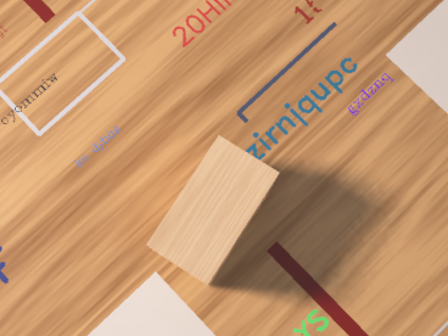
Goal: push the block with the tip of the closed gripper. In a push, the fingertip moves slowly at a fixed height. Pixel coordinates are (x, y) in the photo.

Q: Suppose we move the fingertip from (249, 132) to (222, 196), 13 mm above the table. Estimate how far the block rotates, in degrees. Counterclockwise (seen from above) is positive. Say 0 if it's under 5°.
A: 0
